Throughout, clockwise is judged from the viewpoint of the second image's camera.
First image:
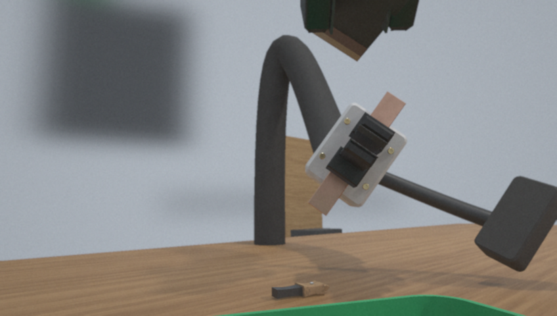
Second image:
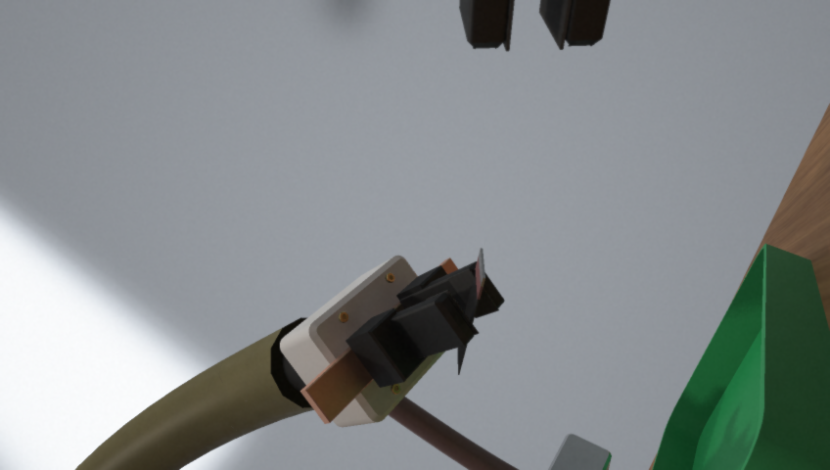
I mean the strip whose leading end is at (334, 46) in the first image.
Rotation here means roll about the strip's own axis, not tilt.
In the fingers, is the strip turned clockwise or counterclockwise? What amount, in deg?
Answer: 32.6 degrees counterclockwise
